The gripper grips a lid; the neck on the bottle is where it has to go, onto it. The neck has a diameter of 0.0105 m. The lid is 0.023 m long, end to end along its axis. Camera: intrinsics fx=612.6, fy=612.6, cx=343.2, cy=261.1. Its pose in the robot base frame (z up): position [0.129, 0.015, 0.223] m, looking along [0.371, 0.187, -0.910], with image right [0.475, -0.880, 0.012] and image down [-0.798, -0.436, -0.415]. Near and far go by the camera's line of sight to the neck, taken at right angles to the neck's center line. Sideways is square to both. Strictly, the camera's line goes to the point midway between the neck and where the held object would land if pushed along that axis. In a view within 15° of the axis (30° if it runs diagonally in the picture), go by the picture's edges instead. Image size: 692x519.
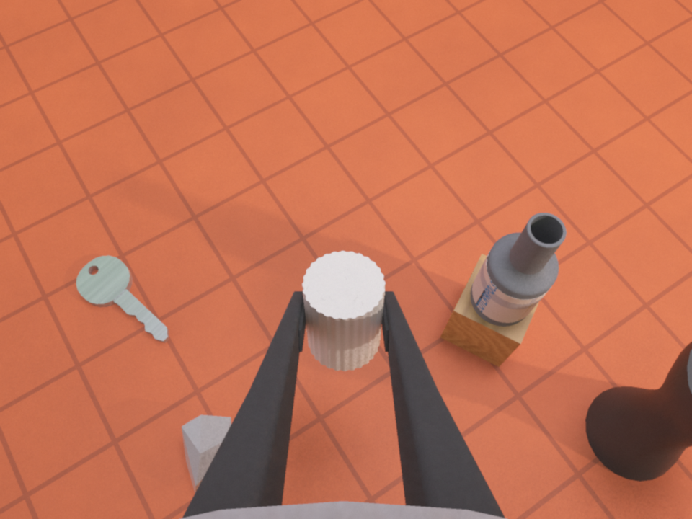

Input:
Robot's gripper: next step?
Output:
Tilt the lid's rear end 5.8° right and 10.5° closer to the camera, pivoting on its leading end. Shift the lid 0.035 m right and 0.052 m farther from the camera. Then push it straight on.

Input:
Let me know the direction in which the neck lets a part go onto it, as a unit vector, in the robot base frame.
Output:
[0.00, 0.00, -1.00]

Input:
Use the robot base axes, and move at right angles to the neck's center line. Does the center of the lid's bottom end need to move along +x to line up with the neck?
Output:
yes

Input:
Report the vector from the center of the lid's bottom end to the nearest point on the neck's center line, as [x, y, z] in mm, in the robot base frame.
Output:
[53.3, -32.4, 0.0]

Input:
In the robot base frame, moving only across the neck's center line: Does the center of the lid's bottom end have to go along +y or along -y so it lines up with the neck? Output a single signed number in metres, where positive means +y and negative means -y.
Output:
-0.032
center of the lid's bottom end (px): [343, 338]
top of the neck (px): [546, 229]
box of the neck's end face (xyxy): [526, 212, 566, 247]
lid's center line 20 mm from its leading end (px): [343, 291]
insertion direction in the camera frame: [-0.01, 0.41, 0.91]
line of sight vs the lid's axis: 29.4°
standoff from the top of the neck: 0.004 m
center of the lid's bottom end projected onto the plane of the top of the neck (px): [343, 343]
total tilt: 12.0°
